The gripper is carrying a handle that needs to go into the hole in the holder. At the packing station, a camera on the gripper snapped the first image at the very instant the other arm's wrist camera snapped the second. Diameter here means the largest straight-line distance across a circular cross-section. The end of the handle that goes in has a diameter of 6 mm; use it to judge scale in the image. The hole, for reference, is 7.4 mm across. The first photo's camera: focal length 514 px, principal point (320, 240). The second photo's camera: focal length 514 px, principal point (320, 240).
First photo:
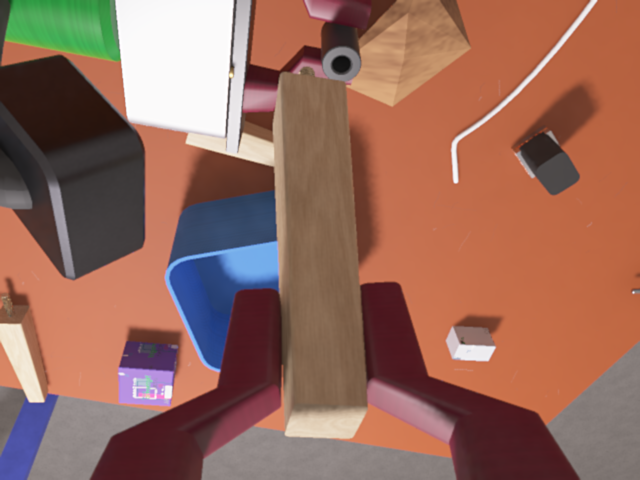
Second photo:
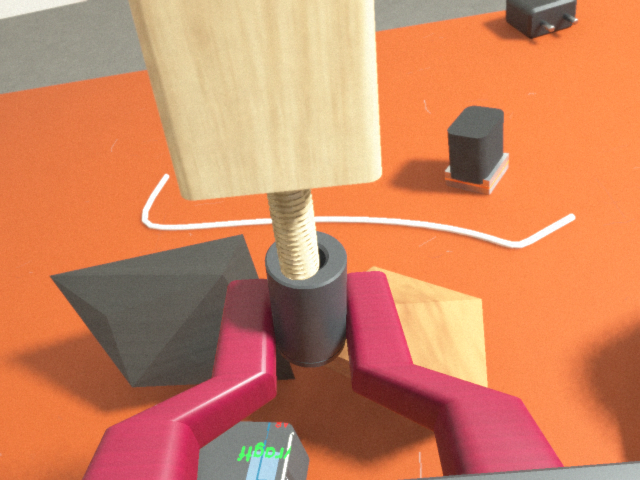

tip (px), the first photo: (306, 73)
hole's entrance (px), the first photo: (341, 65)
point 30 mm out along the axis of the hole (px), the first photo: (345, 110)
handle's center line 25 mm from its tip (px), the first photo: (308, 110)
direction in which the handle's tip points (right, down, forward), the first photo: [-0.04, -0.71, 0.70]
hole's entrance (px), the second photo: (305, 256)
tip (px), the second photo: (300, 266)
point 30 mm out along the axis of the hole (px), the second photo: (296, 111)
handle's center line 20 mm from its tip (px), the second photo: (283, 154)
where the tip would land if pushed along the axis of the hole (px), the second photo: (303, 315)
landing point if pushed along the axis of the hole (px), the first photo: (306, 56)

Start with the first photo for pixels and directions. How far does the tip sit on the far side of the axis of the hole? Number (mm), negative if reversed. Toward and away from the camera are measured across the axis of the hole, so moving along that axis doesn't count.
-4.1

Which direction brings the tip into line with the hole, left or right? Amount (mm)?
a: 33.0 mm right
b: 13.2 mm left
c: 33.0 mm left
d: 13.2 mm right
d

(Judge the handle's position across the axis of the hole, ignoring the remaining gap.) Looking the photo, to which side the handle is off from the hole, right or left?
Left

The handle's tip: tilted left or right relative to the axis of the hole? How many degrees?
1.7° left

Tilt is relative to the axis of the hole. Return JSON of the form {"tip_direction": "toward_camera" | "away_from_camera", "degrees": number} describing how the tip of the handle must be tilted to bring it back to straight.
{"tip_direction": "toward_camera", "degrees": 2.7}

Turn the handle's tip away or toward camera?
toward
